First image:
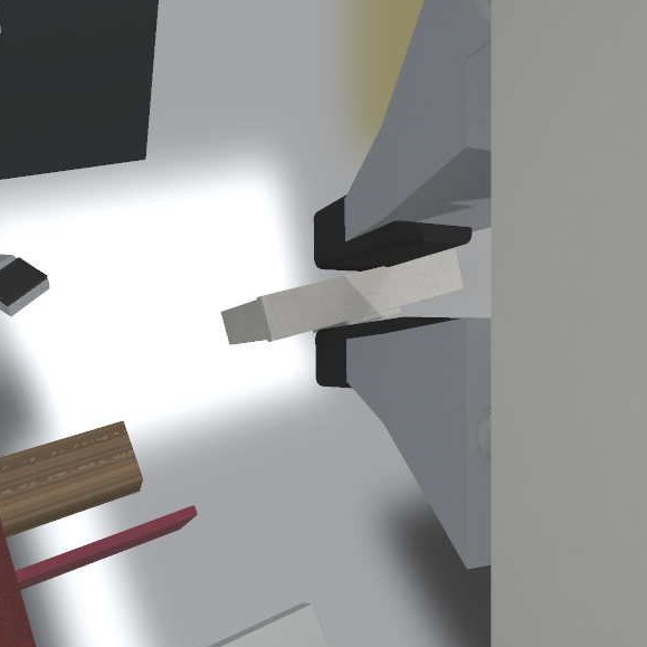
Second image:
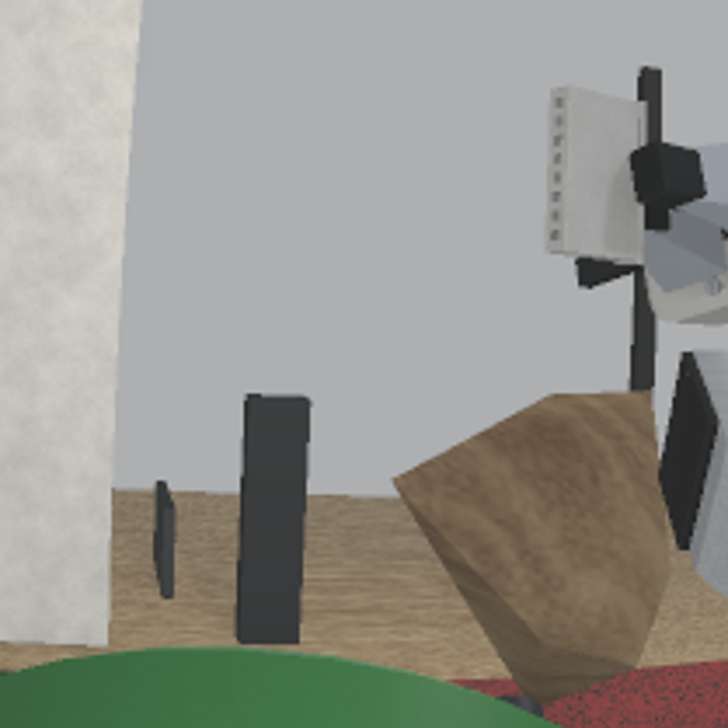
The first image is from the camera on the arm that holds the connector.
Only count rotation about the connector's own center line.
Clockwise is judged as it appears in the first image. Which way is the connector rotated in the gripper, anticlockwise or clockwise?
anticlockwise

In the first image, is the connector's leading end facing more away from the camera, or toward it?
away

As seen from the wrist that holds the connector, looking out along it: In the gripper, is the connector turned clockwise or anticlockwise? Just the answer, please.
anticlockwise
